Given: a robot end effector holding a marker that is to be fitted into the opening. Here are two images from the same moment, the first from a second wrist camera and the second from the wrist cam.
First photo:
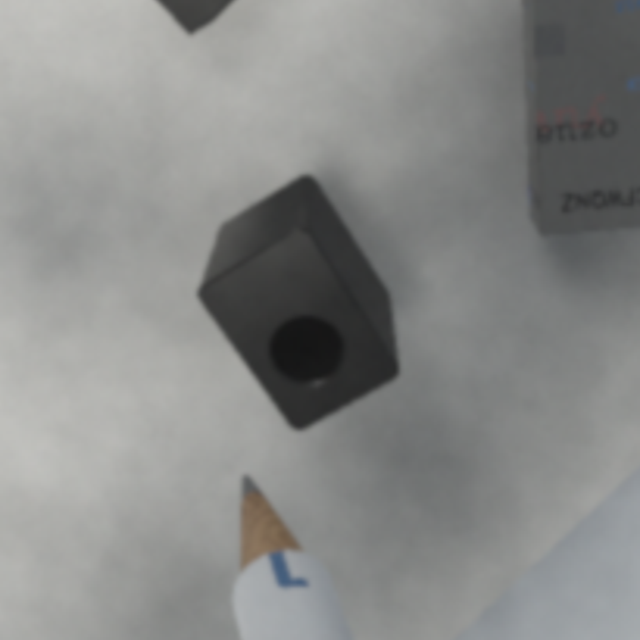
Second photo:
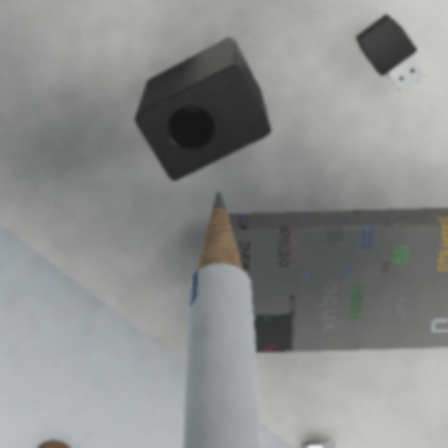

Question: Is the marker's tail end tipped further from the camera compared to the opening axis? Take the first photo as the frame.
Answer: no

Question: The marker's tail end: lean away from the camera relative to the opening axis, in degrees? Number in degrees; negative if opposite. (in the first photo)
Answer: -2

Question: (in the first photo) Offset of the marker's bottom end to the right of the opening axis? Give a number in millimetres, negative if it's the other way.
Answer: -9.0

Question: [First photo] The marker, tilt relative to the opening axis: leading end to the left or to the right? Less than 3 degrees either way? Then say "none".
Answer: left

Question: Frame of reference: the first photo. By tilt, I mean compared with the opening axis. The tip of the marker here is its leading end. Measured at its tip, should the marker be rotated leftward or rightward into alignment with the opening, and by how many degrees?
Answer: Rightward, 13°

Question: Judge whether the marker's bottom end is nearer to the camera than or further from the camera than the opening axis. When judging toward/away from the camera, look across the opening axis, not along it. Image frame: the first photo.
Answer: nearer

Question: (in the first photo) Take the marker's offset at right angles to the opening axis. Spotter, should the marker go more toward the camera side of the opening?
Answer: No
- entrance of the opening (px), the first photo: [306, 351]
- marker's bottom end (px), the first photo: [246, 478]
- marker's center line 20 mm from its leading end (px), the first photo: [266, 544]
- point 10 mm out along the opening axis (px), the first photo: [305, 369]
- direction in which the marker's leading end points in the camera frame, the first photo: [-0.23, -0.35, 0.91]
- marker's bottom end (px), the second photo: [218, 194]
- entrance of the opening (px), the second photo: [191, 128]
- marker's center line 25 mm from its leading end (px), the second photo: [219, 262]
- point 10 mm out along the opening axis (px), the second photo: [190, 138]
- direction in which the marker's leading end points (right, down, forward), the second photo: [0.00, -0.57, 0.82]
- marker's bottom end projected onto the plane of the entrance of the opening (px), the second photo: [216, 109]
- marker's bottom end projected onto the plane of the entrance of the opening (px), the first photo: [270, 316]

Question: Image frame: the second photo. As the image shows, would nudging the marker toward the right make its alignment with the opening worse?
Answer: Yes

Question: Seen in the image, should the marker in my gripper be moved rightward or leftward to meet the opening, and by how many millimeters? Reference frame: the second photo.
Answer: Leftward, 8.9 mm
